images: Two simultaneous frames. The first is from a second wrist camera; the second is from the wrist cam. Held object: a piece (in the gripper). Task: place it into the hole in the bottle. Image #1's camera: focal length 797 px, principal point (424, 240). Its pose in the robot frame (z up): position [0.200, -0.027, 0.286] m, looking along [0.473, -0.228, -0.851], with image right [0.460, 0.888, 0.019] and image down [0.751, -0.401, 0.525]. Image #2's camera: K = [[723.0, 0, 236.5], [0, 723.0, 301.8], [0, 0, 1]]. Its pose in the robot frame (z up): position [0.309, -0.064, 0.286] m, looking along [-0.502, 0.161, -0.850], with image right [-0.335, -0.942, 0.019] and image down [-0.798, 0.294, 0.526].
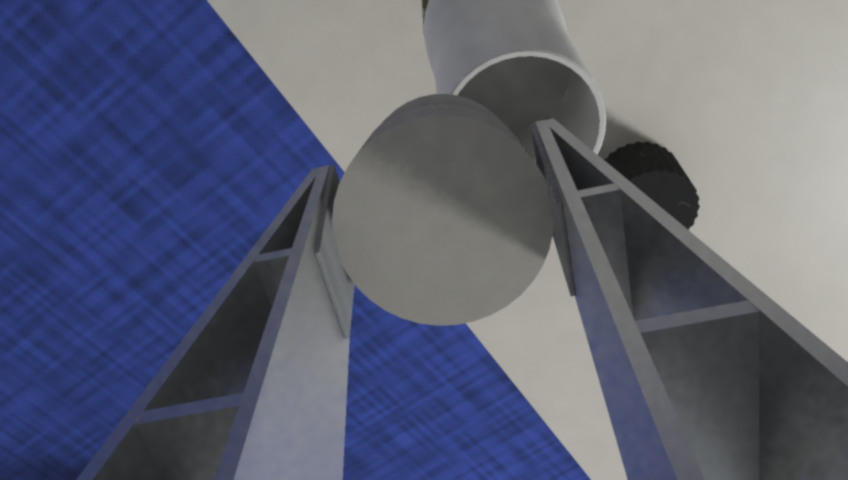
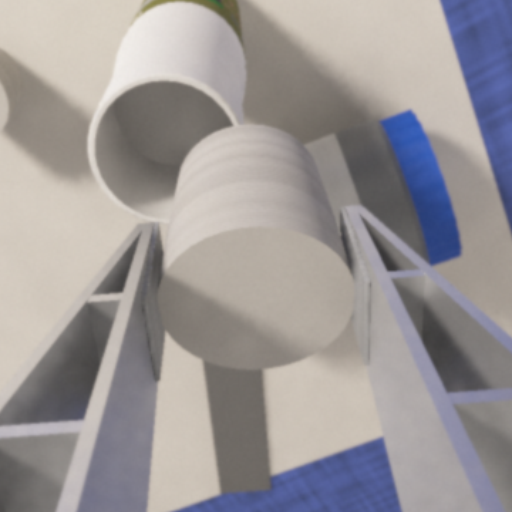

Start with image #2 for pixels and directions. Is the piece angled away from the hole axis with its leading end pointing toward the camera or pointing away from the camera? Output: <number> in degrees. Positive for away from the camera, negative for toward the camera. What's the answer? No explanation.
-12
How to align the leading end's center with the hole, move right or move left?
left
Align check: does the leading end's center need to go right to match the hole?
no
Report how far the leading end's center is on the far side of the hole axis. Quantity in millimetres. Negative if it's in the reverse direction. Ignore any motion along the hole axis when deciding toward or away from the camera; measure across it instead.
0.3
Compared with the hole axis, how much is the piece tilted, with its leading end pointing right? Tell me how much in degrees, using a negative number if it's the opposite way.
-1
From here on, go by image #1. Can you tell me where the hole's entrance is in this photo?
(523, 130)
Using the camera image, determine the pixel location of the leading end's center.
(441, 168)
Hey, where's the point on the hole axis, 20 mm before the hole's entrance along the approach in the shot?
(537, 178)
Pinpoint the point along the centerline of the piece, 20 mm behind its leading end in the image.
(442, 201)
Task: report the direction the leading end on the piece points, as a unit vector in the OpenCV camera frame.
[0.02, -0.34, 0.94]
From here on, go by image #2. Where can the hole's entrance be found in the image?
(167, 153)
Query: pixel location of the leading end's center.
(248, 187)
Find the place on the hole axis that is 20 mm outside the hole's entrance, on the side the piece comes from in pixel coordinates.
(160, 193)
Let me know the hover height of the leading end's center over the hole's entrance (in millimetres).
14.3
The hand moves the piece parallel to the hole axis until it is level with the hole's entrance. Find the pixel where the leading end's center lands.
(246, 159)
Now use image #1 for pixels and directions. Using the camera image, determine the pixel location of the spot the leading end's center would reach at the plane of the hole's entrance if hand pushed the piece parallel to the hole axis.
(439, 135)
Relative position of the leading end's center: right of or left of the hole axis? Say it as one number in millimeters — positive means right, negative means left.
-15.9
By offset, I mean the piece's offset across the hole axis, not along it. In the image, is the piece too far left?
Yes
